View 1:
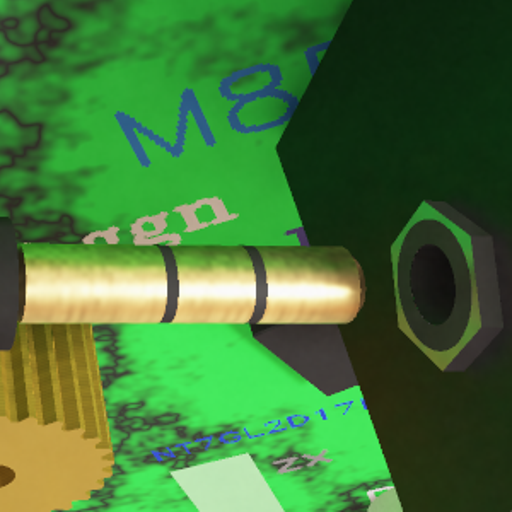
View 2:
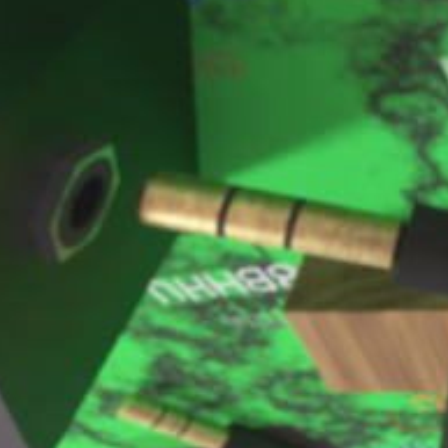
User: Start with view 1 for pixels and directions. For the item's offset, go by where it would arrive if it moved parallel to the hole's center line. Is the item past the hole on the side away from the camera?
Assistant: Yes
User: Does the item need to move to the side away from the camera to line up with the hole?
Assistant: No
